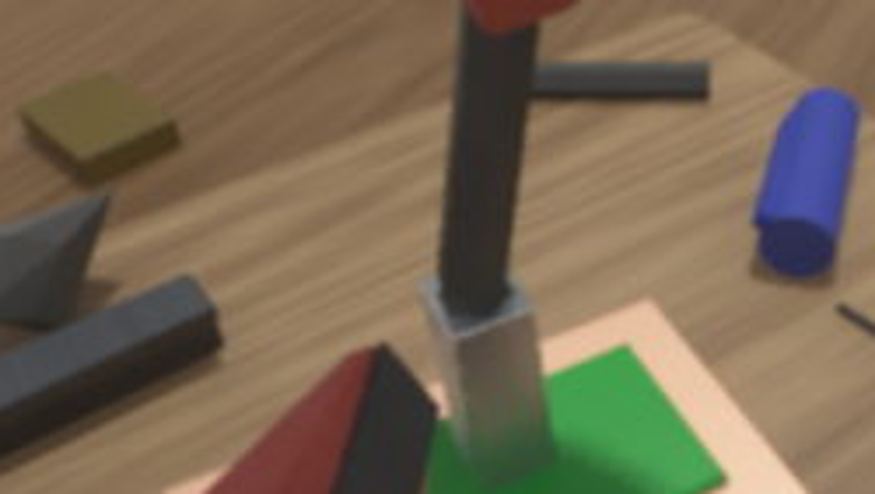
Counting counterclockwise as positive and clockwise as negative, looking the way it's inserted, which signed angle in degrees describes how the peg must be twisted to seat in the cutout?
12°
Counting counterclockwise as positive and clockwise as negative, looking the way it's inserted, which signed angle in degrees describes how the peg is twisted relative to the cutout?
-12°
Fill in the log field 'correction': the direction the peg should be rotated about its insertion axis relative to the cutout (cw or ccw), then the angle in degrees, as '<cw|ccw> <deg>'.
ccw 12
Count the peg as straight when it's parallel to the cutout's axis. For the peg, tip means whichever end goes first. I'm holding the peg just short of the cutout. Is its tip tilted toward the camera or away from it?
Toward the camera.
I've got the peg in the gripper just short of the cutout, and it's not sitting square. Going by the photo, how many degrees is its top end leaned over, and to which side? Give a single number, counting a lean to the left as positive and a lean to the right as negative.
-13°
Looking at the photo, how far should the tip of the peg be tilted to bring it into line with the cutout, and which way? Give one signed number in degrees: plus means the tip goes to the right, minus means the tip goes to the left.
13°
